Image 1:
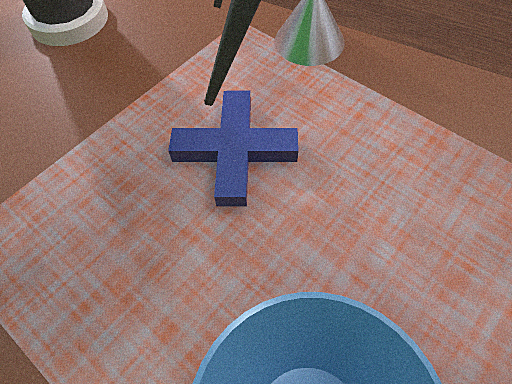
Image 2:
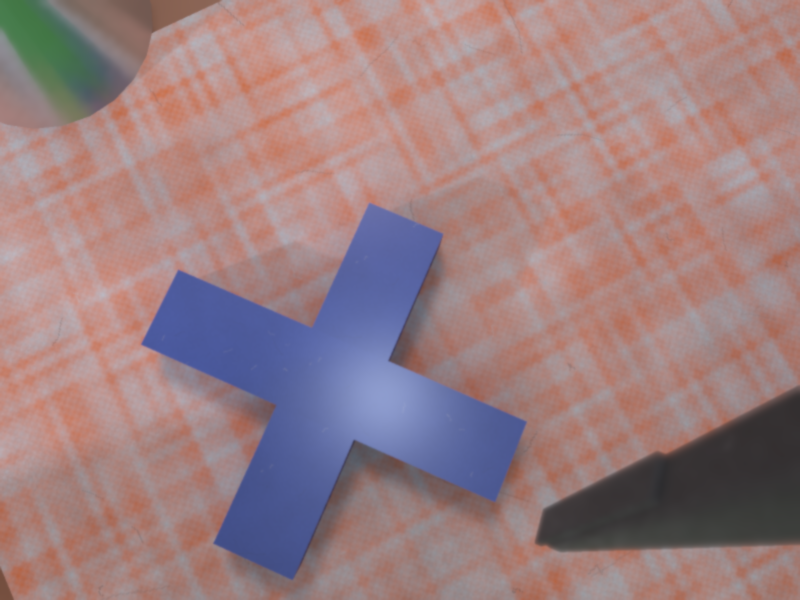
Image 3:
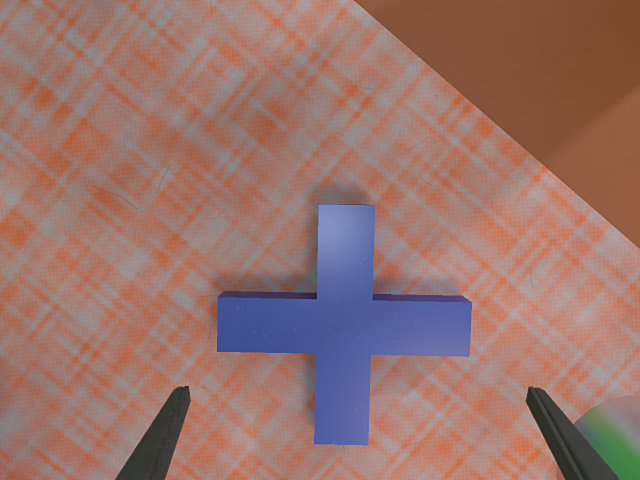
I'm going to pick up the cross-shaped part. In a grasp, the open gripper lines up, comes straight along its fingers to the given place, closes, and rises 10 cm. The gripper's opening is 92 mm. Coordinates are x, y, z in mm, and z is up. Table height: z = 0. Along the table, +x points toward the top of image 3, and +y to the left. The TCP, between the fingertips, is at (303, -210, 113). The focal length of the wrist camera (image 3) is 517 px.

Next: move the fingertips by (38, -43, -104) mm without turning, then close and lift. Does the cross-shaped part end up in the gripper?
No

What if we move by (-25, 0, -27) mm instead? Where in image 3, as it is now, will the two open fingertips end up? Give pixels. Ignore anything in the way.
(212, 437) and (492, 437)

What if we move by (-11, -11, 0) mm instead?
(229, 432) and (564, 433)
